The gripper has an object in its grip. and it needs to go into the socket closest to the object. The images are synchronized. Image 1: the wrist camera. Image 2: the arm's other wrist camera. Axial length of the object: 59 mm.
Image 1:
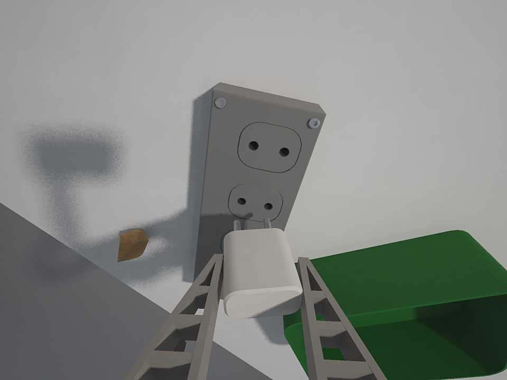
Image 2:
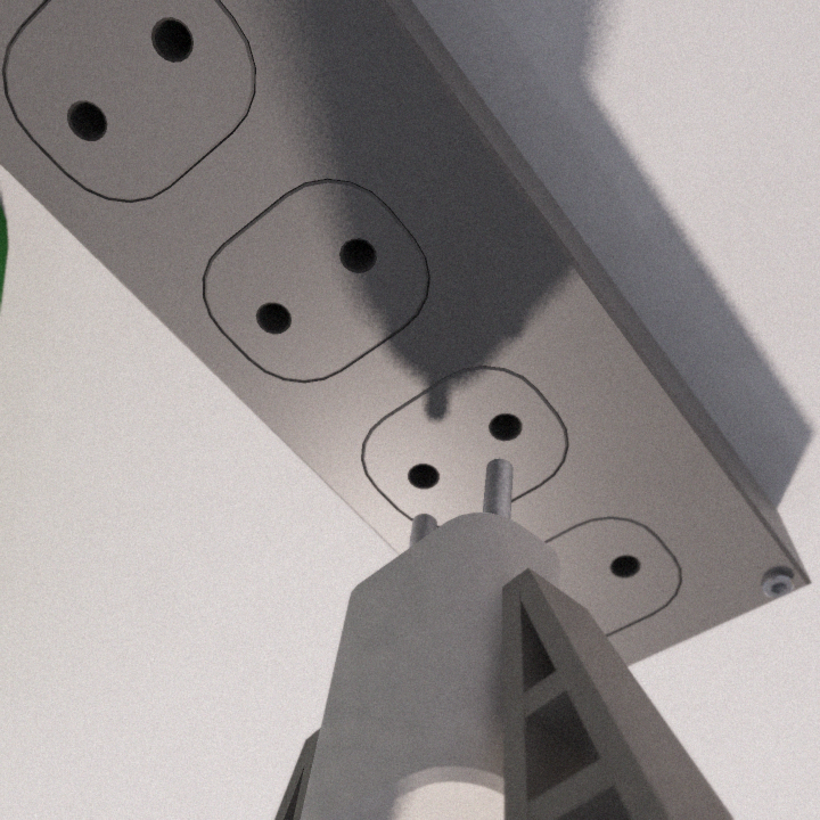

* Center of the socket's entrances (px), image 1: [255, 204]
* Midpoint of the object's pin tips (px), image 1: [251, 221]
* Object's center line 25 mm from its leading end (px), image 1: [255, 249]
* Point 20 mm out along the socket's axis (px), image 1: [253, 222]
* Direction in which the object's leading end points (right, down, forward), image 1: [-0.10, -0.52, 0.85]
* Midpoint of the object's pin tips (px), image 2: [461, 494]
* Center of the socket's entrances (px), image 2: [463, 452]
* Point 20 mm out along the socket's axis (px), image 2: [464, 521]
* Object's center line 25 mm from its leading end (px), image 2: [447, 613]
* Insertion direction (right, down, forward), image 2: [0.05, -0.54, 0.84]
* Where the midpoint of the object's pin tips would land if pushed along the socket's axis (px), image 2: [461, 441]
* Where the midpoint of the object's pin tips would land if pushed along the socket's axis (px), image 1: [252, 206]
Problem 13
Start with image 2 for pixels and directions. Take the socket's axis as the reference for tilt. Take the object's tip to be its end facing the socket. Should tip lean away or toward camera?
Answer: away
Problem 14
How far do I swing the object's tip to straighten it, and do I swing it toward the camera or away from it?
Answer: 7°, away from the camera
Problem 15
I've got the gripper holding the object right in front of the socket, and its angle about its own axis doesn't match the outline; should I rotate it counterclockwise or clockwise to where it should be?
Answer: Rotate it 11° clockwise.
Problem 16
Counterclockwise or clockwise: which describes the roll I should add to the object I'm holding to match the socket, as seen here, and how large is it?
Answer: Clockwise, 11°.
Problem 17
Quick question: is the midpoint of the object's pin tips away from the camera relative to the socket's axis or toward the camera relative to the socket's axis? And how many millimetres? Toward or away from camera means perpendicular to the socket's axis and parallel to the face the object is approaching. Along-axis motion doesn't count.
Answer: 2.6 mm toward
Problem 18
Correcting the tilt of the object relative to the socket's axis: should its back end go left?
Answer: No
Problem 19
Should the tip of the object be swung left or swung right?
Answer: It should be swung left.
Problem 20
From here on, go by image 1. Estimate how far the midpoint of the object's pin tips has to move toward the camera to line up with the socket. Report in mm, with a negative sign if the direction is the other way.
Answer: 2.1
